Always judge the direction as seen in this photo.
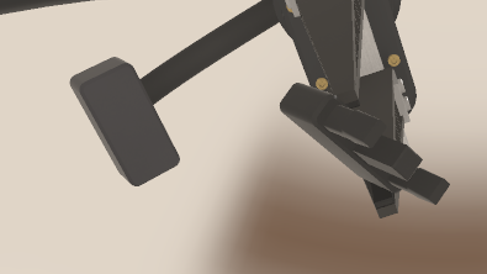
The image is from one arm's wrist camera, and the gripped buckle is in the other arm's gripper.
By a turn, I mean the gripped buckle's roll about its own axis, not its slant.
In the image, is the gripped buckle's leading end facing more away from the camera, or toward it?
toward
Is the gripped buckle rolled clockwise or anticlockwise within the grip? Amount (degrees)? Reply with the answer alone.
26.8° anticlockwise
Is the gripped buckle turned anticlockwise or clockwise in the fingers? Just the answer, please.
anticlockwise
